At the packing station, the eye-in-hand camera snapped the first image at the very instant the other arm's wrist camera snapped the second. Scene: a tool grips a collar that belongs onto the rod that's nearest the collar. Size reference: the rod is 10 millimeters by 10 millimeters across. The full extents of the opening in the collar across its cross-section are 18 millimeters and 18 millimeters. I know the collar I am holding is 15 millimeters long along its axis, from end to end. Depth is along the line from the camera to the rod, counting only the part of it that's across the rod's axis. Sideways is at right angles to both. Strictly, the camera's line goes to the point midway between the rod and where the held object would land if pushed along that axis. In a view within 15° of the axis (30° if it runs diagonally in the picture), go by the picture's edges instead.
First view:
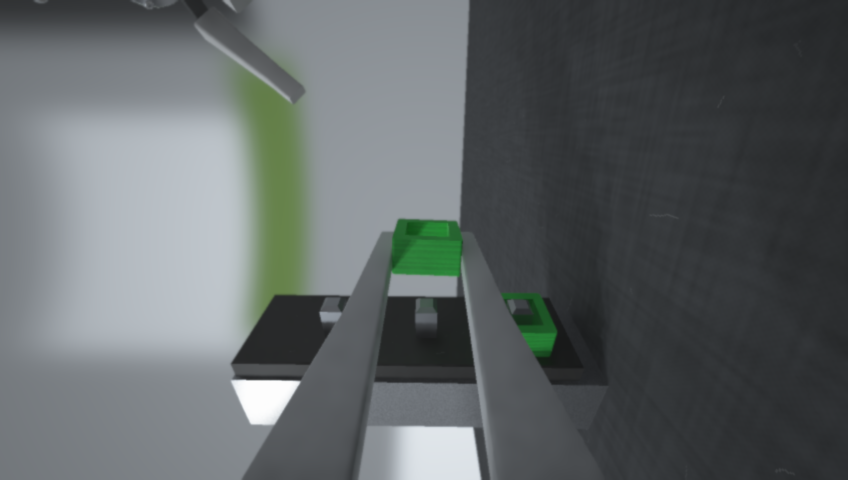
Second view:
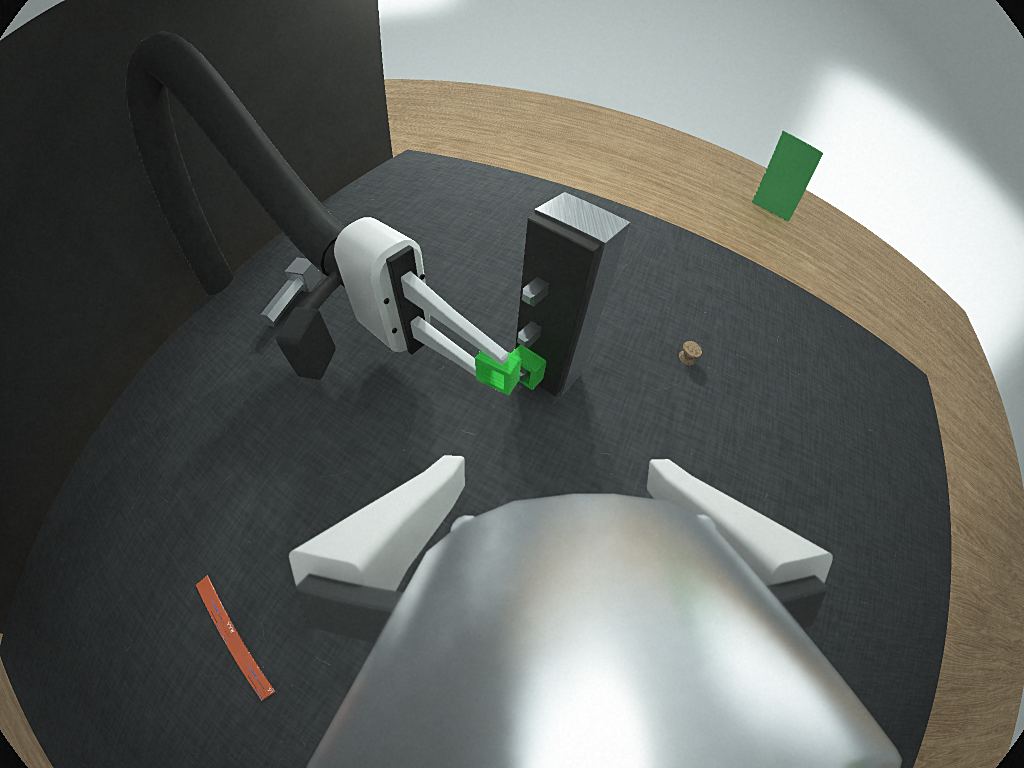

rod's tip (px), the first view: [426, 302]
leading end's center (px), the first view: [426, 261]
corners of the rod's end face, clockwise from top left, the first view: [420, 298], [432, 298], [432, 307], [420, 307]
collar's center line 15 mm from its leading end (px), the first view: [427, 229]
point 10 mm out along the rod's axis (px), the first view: [426, 285]
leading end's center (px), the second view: [503, 361]
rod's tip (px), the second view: [521, 342]
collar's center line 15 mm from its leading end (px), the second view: [492, 377]
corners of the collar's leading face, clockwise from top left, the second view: [486, 341], [521, 358], [519, 380], [487, 364]
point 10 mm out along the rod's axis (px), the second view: [513, 350]
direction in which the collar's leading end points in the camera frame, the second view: [0.48, -0.73, 0.48]
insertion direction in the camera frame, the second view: [0.62, -0.63, 0.46]
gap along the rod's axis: 22.4 mm
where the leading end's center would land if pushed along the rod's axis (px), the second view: [522, 343]
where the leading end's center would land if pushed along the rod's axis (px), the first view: [425, 301]
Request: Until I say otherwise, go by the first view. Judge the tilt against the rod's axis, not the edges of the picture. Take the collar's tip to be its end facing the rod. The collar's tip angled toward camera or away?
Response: toward
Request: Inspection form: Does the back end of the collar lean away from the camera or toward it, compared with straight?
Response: The back end leans 10° away from the camera.
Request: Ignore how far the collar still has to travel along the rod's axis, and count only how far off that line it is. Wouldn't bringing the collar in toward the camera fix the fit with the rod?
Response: Yes
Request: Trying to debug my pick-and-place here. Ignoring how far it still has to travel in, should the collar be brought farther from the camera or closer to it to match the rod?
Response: Closer
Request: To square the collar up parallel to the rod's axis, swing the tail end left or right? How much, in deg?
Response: left, 2°
